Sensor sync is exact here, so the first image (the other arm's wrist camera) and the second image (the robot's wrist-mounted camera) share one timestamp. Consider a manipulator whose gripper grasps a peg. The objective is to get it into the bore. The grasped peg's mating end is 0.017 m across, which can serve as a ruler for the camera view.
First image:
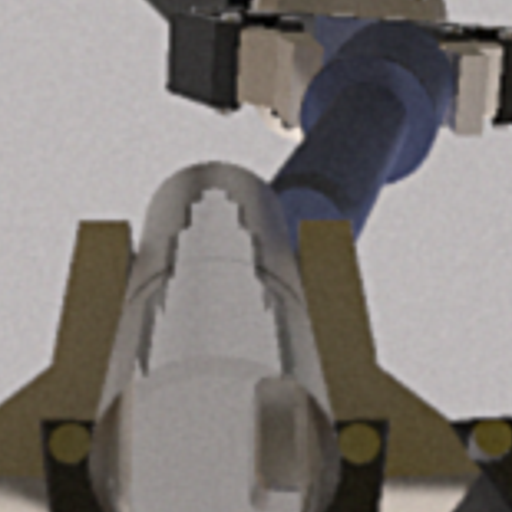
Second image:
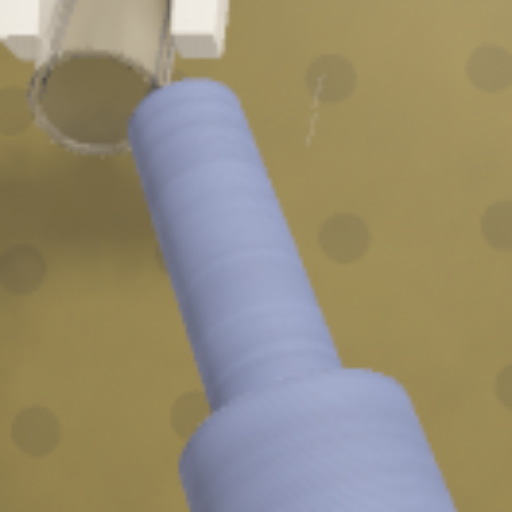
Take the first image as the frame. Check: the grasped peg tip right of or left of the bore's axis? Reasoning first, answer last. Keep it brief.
Tip at (302, 228), bore at (214, 229)
Gap along the axis ≈ 3.9 mm
Pushed straight in, it lands at (305, 235)
Its miss has a component of 88.5 px right
Scale that way ≈ 6.72 px/mm
Offset = 88.5 / 6.72 = 13.2 mm
Final answer: right

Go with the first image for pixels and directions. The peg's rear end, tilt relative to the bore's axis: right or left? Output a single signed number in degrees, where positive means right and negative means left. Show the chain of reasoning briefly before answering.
Tip at (302, 228)
50 mm back along its center line: (360, 132)
If it were straight, that would be at (282, 156)
The difference has a component of 80.4 px right
At about 5.01 px/mm, that's 80.4 / 5.01 = 16.0 mm
Its rear end leans asin(16.0 / 50) = 19° that way, so its tip points left
Final answer: 19

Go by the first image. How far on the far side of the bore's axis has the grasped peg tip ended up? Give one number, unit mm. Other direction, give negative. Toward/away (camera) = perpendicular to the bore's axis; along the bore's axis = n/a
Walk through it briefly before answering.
The first image: tip at (302, 228), bore at (214, 229)
The second image: tip at (181, 114), bore at (95, 104)
Let g be the gap along the axis, d the offset away from the first image's camera, and s the offset to the right in the first image
s ≈ 13.2 mm
In the first image it looks 0.1 mm out along the axis: 0.29 g - 0.95 d + 0.14 s = 0.1
In the second image it looks -1.3 mm out along the axis: 0.62 g - 0.78 d - 0.11 s = -1.3
Solving: g = 4.2 mm, d = 3.1 mm
Final answer: 3.1

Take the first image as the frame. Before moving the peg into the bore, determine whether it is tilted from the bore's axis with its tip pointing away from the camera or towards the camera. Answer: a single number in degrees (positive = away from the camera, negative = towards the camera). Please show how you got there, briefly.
Tip at (302, 228)
50 mm back along its center line: (360, 132)
If it were straight, that would be at (282, 156)
The difference has a component of 15.0 px towards the camera
At about 4.87 px/mm, that's 15.0 / 4.87 = 3.1 mm
Its rear end leans asin(3.1 / 50) = 4° that way, so its tip points away from the camera
Final answer: 4
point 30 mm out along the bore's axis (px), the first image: (214, 180)
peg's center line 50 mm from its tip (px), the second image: (276, 389)
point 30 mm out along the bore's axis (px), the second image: (64, 242)
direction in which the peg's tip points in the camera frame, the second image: [-0.34, -0.82, 0.47]
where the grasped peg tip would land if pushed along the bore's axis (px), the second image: (184, 98)

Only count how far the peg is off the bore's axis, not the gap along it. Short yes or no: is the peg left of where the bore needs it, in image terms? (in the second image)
No
